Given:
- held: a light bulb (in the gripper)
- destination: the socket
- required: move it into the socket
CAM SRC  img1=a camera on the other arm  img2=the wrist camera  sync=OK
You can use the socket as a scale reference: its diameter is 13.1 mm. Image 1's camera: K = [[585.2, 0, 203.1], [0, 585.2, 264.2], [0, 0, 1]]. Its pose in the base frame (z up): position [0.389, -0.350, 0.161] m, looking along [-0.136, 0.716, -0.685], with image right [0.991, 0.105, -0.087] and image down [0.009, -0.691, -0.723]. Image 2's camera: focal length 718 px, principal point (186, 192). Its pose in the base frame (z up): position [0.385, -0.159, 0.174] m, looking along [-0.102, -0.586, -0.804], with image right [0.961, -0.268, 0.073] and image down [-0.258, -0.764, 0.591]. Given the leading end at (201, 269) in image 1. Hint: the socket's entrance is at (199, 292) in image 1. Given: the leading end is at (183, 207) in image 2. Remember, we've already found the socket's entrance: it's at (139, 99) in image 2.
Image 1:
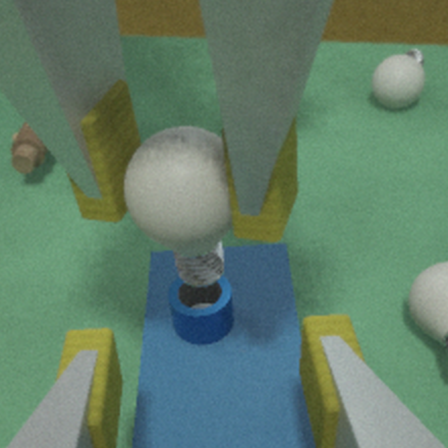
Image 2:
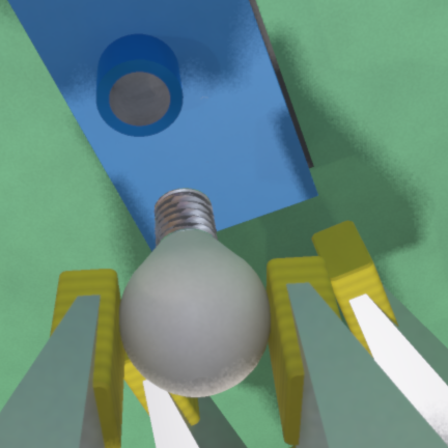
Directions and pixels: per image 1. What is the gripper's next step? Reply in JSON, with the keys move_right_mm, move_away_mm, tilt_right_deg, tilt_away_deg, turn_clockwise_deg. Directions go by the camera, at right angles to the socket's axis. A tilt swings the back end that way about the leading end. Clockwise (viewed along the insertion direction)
{"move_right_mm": -1.3, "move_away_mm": 14.4, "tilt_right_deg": 3, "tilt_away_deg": 6, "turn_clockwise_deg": 0}
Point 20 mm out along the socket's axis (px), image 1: (192, 241)
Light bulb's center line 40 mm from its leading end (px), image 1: (176, 141)
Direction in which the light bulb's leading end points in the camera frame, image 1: [0.12, 0.64, 0.76]
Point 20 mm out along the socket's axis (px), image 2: (141, 150)
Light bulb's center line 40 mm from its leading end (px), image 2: (201, 382)
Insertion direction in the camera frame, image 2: [-0.07, -0.59, 0.80]
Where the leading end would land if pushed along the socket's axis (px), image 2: (176, 146)
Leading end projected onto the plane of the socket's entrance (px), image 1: (209, 328)
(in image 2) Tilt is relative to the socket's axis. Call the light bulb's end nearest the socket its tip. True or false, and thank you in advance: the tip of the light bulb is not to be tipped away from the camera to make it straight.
False
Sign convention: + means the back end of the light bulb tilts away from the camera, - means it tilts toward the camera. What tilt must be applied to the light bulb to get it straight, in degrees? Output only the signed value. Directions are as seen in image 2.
-7
